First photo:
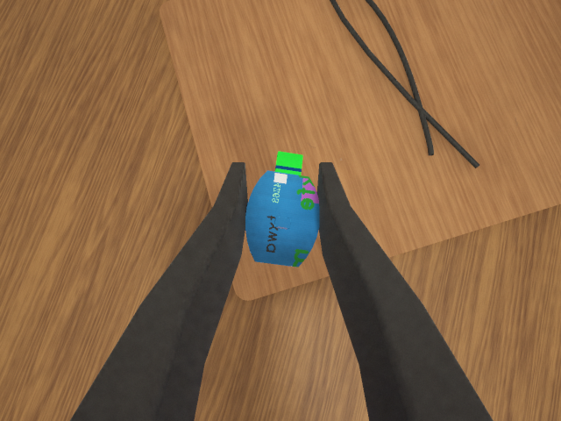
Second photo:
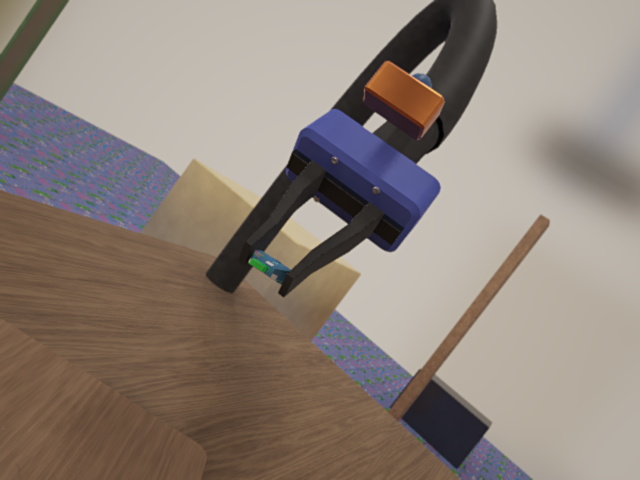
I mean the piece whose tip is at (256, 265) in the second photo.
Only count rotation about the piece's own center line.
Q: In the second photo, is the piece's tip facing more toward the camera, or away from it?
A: Toward
